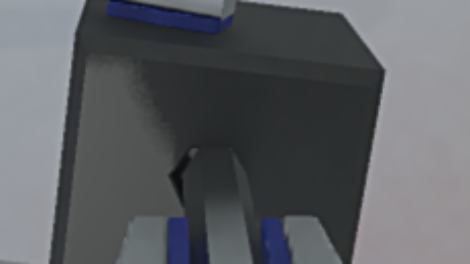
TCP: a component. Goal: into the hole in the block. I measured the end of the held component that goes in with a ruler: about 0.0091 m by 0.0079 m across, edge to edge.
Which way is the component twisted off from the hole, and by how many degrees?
Counterclockwise, 7°

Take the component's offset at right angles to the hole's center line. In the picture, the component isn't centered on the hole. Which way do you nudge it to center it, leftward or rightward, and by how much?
Leftward, 1.3 mm

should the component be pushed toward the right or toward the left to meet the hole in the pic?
toward the left

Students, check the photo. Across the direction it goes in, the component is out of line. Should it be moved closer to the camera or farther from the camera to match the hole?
Farther

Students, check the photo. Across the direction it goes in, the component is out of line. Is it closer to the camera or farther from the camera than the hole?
Closer
